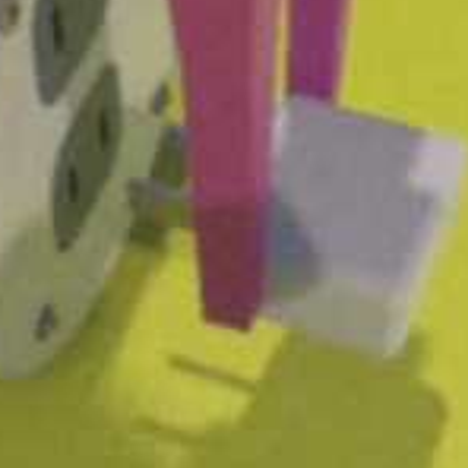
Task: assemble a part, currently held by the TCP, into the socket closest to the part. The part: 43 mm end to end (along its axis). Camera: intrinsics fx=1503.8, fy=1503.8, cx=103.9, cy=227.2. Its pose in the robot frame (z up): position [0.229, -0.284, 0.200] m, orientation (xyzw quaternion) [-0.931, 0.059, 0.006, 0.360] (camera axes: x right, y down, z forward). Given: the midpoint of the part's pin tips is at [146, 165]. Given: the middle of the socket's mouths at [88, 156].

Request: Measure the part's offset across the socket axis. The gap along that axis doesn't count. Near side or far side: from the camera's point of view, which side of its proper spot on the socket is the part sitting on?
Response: Near side

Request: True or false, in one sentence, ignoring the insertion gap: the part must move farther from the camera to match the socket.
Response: True, it must move farther from the camera.

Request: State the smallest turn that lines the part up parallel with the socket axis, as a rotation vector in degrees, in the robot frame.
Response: [0, 0, 4]

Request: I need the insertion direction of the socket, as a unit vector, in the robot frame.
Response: [-0.89, 0.45, 0.00]

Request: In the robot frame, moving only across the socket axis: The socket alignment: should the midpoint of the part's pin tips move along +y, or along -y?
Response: +y

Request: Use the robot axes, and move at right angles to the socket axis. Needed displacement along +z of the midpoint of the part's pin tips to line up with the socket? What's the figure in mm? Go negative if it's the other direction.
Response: -4.7

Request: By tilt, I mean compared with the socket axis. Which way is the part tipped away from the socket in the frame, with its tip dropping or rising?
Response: rising

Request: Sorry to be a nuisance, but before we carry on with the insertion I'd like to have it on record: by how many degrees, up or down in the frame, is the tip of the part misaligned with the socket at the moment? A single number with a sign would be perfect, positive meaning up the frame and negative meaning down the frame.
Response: +3°

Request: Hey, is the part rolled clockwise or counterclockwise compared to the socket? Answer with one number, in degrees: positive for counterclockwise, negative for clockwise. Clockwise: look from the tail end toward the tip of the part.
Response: 0

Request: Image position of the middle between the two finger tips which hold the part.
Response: [273, 217]

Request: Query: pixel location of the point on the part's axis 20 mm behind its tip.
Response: [274, 202]

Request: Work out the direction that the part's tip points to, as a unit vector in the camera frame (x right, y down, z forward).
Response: [-0.91, -0.28, 0.32]

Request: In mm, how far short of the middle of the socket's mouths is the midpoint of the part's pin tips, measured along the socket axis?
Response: 10.7 mm

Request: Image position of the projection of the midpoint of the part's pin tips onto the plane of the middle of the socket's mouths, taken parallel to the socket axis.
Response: [78, 149]
